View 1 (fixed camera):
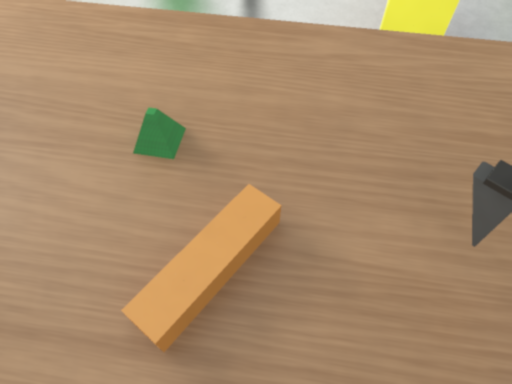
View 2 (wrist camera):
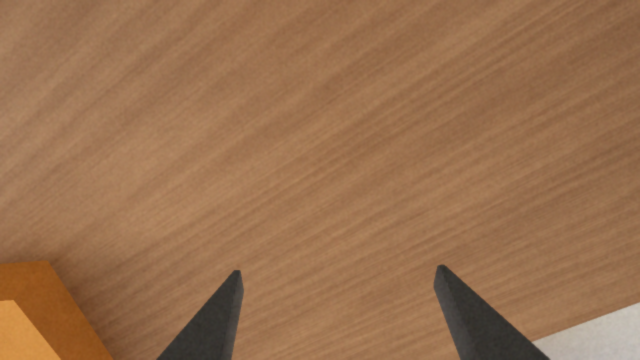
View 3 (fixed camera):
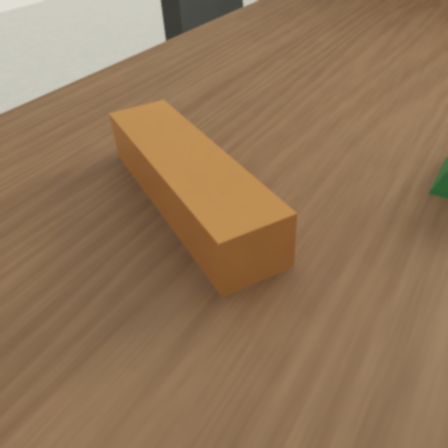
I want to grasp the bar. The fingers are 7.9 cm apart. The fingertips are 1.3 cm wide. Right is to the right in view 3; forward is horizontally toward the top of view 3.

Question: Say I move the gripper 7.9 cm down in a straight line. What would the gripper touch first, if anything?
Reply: The table
